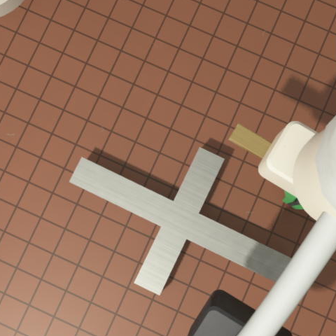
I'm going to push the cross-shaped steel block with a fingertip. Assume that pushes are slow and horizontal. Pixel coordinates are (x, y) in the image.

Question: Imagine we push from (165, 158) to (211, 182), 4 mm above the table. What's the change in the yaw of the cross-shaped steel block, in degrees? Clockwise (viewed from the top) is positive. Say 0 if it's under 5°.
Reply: 20

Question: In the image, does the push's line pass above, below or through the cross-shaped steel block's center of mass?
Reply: Above it

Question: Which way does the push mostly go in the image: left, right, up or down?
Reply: right
